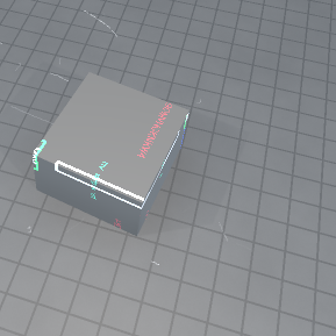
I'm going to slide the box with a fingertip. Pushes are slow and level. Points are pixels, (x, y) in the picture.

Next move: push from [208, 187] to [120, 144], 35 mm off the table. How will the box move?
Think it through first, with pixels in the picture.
In the picture, it goes mostly left.
The center of mass is at [112, 150]. Projected to the push's height, it's at [112, 141].
The push's line passes through the center of mass.
Pushing left, through the center of mass, slides it with almost no turn.
Answer: It slides along with almost no turn.
